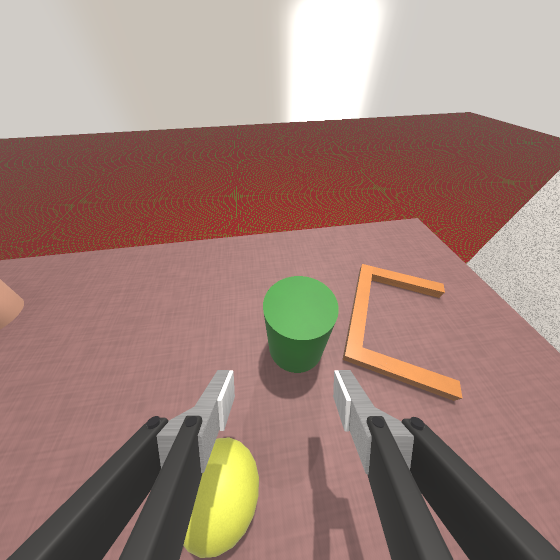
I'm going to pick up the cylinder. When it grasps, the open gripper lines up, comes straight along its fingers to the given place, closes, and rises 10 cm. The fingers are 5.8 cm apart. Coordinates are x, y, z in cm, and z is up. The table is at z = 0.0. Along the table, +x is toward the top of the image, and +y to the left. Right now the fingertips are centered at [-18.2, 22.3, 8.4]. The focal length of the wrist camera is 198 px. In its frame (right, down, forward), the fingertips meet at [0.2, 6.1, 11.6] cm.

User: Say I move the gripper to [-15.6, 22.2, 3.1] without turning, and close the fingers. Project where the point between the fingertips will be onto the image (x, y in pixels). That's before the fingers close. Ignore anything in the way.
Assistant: [284, 365]

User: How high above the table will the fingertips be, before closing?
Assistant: 3.1 cm

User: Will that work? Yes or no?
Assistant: No
